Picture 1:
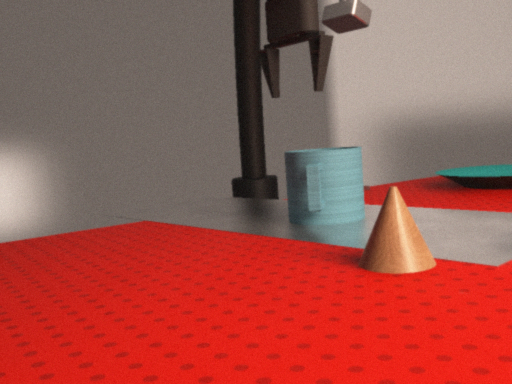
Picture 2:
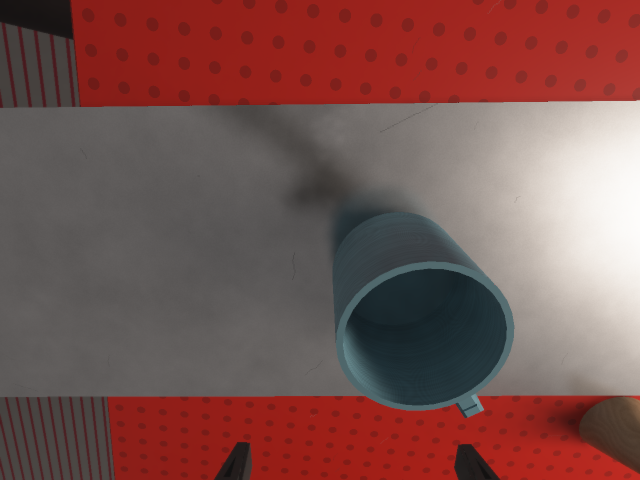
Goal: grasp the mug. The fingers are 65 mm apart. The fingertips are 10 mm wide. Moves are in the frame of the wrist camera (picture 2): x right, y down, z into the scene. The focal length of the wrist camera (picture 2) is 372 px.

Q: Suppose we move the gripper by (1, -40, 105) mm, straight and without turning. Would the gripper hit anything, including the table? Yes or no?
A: No

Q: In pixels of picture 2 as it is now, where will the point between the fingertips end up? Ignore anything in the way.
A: (339, 288)

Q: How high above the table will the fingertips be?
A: 30 mm

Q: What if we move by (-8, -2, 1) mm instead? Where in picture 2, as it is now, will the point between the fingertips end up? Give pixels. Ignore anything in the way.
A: (327, 446)

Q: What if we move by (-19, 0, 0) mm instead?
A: (293, 454)
